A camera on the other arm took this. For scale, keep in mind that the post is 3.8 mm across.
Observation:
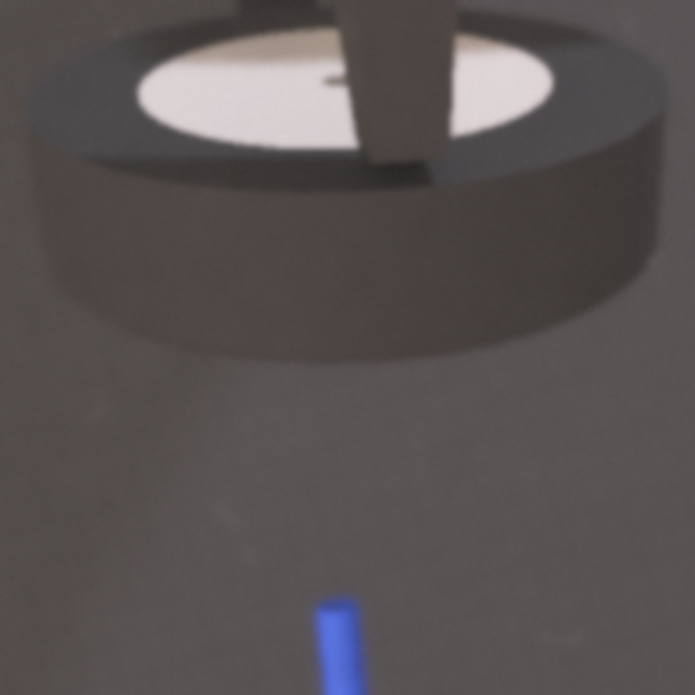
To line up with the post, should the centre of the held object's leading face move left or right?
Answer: Left
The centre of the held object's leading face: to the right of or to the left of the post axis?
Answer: Right
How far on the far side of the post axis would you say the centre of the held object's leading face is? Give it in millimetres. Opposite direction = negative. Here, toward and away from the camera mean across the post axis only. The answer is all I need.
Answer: +0.6
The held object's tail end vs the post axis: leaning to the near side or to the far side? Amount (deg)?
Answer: Near side, 17.6°
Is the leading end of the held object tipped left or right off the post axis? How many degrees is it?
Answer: Left, 3.5°
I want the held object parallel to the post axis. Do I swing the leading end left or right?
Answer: Right
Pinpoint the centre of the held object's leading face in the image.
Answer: (349, 228)
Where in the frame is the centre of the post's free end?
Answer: (337, 605)
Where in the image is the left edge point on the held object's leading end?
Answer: (46, 242)
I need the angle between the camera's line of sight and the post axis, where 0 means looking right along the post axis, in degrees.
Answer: 70.9°
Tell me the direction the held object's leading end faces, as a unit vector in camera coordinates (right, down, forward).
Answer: [0.03, 0.91, 0.41]
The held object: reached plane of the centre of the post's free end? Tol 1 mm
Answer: No
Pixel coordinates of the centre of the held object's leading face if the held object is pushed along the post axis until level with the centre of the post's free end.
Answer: (386, 598)
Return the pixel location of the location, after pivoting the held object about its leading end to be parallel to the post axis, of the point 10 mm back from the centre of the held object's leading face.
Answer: (337, 117)
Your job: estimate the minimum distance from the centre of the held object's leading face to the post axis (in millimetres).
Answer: 4.7 mm
